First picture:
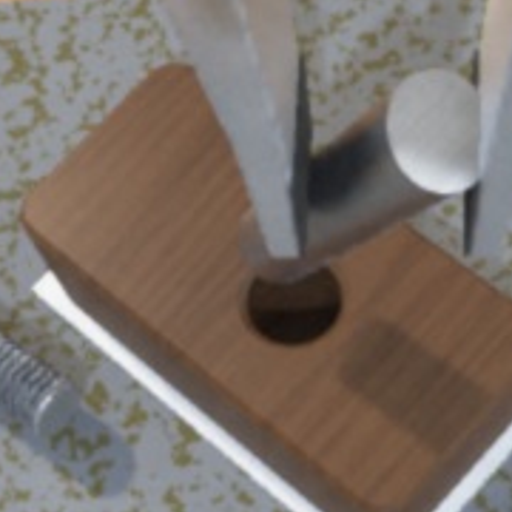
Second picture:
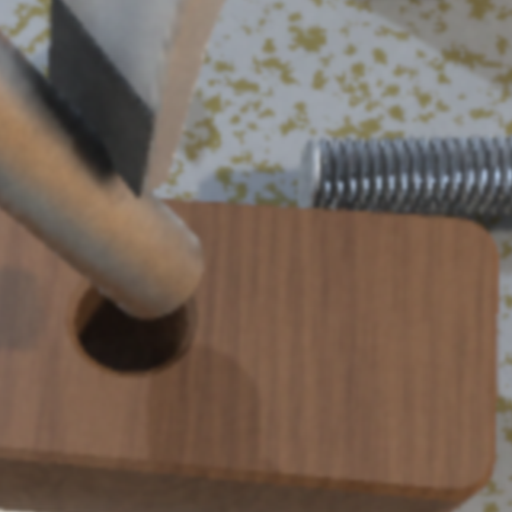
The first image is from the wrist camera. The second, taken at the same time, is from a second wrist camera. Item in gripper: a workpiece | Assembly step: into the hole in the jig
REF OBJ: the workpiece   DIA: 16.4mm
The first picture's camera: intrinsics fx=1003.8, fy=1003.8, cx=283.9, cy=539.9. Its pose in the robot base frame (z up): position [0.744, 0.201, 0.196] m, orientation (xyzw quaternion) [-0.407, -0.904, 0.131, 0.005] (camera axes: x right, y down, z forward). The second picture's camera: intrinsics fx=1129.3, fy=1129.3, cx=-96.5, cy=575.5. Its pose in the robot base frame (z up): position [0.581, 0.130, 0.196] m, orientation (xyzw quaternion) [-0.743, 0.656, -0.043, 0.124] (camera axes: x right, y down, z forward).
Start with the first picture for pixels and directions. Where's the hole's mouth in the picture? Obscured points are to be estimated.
(293, 296)
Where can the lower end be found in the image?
(278, 241)
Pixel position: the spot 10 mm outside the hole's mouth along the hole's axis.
(289, 273)
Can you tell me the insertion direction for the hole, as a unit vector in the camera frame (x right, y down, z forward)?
[0.10, 0.24, 0.97]
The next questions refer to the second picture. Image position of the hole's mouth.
(131, 317)
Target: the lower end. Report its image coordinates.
(156, 271)
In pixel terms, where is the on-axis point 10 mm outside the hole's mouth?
(137, 291)
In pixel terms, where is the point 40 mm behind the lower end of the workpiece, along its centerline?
(38, 160)
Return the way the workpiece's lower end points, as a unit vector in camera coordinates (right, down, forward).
[0.59, 0.18, 0.79]
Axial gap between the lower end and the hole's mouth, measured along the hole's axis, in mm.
18.6 mm
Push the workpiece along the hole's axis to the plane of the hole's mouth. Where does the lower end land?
(144, 322)
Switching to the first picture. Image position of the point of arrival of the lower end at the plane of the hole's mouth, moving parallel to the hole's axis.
(287, 287)
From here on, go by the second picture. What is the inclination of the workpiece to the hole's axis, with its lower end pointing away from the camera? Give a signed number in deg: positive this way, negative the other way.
9
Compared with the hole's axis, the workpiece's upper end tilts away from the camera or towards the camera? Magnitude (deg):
towards, 9°
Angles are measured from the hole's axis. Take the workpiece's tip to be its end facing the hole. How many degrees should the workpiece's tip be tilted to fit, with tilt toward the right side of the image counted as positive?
-29°
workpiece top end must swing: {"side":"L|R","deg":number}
{"side":"R","deg":29}
